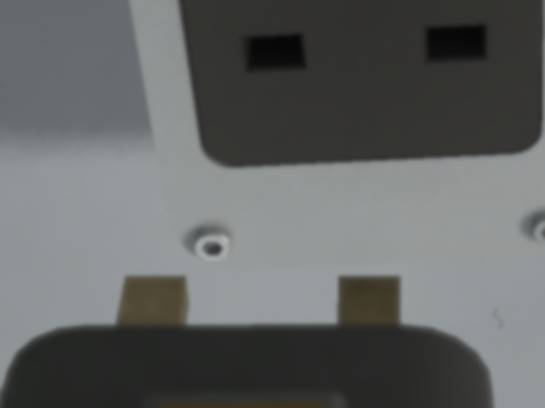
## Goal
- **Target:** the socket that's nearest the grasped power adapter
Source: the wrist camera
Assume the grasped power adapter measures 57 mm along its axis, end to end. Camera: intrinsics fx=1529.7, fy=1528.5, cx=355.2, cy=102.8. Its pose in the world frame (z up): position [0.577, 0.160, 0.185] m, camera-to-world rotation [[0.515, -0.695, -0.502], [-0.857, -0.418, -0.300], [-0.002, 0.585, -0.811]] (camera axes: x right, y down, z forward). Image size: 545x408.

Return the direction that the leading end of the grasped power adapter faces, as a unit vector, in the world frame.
[0.01, -0.01, -1.00]
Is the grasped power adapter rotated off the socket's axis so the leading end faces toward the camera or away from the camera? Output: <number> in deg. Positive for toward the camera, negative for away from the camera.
0
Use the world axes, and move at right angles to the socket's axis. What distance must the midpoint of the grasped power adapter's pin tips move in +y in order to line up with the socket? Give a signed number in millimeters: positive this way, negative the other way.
-6
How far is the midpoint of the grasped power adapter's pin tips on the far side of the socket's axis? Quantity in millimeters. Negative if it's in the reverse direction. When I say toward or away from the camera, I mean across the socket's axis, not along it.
+6
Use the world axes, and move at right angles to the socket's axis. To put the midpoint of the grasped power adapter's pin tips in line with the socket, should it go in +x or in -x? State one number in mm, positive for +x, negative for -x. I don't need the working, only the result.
+10
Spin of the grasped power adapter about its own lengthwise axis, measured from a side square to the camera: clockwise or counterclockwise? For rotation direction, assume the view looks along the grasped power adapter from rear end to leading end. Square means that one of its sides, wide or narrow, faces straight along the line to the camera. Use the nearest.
Counterclockwise
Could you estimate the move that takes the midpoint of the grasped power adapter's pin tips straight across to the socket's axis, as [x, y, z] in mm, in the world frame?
[10.2, -6.2, 0.0]
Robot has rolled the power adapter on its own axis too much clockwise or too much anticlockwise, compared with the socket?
clockwise
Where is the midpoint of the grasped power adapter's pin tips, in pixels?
(263, 286)
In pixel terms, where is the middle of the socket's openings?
(364, 48)
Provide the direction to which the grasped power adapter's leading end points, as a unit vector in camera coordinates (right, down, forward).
[0.01, -0.59, 0.81]
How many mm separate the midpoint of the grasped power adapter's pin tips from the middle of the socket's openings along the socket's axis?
36 mm
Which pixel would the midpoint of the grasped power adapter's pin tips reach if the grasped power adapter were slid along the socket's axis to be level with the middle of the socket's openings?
(278, 86)
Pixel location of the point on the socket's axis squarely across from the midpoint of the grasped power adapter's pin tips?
(365, 246)
